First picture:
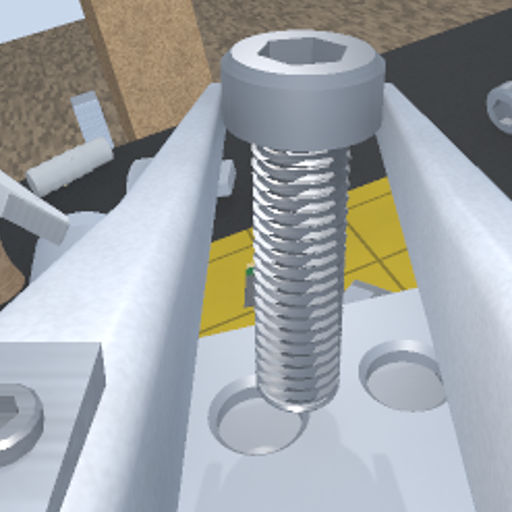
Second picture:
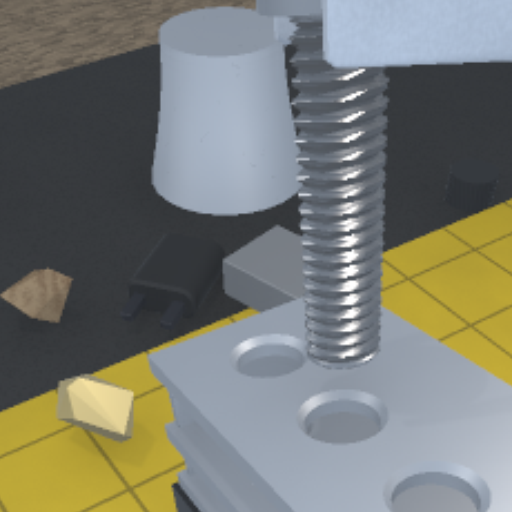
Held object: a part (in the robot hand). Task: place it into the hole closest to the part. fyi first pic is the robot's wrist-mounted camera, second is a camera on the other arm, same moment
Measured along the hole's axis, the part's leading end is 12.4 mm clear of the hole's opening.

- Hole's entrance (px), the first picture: (258, 412)
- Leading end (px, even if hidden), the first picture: (297, 382)
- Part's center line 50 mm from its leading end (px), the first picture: (300, 194)
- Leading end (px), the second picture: (343, 352)
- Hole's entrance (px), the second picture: (342, 415)
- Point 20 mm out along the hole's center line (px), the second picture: (342, 345)
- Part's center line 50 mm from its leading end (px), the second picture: (340, 117)
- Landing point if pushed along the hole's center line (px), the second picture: (342, 393)
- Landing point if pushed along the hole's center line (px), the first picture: (299, 422)
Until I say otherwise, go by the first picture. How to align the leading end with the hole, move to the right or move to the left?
Left
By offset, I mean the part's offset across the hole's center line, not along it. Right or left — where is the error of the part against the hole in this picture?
Right
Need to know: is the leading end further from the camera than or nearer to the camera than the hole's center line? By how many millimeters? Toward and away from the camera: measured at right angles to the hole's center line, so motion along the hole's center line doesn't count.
Nearer, 4.0 mm
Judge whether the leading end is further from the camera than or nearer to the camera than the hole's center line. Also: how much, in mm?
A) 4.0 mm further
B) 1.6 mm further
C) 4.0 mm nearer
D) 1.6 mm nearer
C
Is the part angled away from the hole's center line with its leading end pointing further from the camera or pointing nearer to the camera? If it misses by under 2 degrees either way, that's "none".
none
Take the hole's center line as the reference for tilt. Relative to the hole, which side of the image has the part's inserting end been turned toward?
Left
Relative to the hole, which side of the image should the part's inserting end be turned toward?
Right
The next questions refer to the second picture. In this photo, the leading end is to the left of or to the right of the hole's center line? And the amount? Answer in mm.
Right, 0.1 mm
